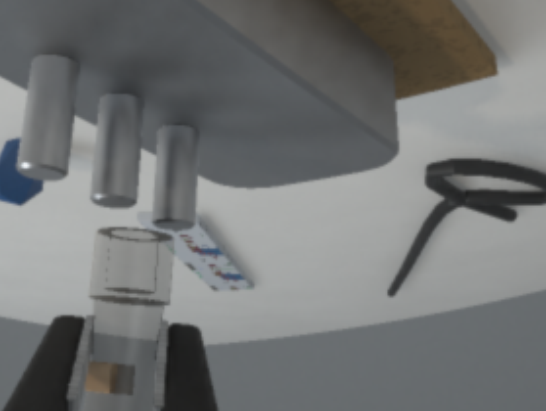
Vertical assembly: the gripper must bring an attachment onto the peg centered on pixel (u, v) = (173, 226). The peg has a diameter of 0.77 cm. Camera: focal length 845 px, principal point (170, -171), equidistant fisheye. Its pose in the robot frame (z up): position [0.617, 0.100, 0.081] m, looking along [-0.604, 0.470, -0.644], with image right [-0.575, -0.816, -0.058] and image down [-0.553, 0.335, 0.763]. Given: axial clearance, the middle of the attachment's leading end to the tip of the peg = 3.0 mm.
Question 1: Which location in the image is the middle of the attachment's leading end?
(135, 234)
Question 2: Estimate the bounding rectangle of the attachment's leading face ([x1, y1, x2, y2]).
[95, 226, 174, 242]
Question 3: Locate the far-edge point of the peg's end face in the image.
(172, 230)
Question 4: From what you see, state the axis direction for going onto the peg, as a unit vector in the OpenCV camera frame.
[0.06, -0.76, 0.64]
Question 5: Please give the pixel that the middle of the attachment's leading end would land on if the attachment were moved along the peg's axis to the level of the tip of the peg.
(136, 218)
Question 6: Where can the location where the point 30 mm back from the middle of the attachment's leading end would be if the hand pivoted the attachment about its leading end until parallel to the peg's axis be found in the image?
(121, 405)
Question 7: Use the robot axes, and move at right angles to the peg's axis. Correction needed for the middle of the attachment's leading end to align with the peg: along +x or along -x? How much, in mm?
-x, 7 mm
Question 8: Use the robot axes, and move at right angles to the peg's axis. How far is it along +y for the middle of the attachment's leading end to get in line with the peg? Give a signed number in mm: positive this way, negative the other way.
-3
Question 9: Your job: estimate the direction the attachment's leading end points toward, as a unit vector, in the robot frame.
[0.02, -0.03, -1.00]
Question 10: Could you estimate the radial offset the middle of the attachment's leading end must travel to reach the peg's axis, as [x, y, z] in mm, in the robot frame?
[-7.3, -2.6, 0.0]
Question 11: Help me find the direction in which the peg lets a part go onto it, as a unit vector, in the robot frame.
[0.00, 0.00, -1.00]
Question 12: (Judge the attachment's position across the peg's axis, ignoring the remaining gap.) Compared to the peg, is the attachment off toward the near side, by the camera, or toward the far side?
Toward the near side, 4 mm.
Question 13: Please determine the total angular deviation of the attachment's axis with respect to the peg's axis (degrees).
2.4°
